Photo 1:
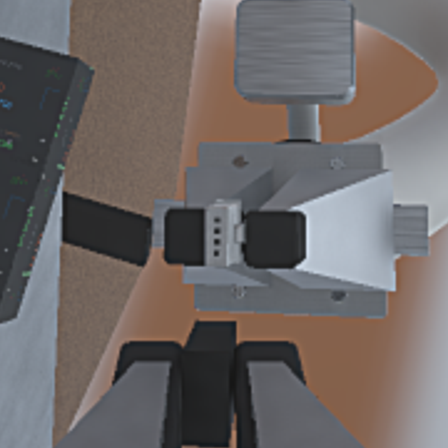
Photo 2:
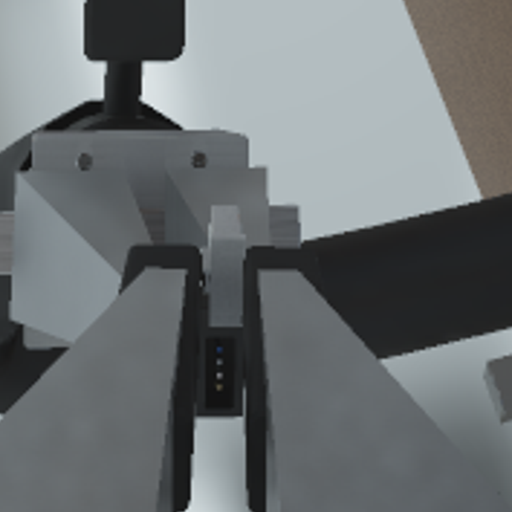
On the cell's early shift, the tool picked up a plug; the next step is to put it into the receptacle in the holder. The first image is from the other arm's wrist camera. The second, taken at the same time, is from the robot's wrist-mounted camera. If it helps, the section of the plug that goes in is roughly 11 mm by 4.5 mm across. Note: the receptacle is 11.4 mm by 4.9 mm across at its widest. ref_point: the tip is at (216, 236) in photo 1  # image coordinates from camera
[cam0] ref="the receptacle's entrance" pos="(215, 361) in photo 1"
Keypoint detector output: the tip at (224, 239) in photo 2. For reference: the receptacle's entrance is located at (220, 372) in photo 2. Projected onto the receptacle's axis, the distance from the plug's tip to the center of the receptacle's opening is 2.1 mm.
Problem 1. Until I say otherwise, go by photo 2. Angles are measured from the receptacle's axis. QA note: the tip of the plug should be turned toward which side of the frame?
Left

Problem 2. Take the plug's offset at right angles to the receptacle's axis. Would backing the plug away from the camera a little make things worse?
No

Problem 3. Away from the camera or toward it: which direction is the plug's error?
Toward the camera.

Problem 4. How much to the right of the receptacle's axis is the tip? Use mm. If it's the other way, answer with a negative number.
+5.9

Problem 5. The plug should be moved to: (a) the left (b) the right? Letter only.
a
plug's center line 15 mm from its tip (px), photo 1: (226, 231)
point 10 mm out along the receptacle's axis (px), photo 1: (219, 349)
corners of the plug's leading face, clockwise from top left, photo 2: (210, 204), (238, 204), (237, 274), (209, 274)
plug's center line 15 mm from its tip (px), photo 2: (227, 277)
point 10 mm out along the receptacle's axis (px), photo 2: (226, 403)
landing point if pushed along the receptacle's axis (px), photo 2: (222, 235)
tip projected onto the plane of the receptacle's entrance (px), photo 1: (216, 237)
